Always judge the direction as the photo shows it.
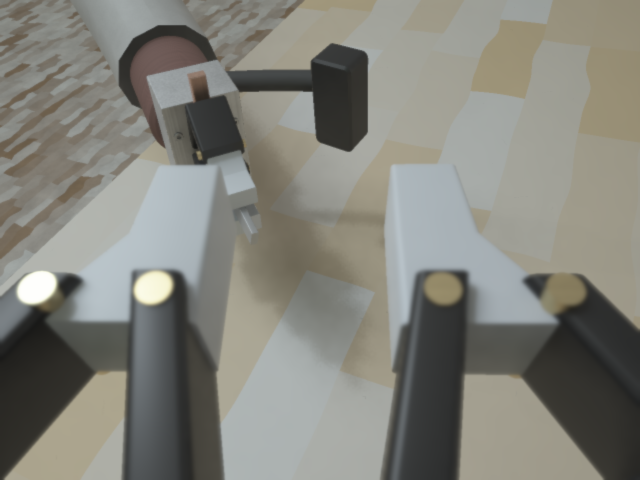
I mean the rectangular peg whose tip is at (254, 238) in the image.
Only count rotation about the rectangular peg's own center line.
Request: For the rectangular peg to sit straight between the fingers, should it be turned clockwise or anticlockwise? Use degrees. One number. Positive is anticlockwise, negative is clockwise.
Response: 12
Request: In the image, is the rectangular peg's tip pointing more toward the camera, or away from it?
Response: toward
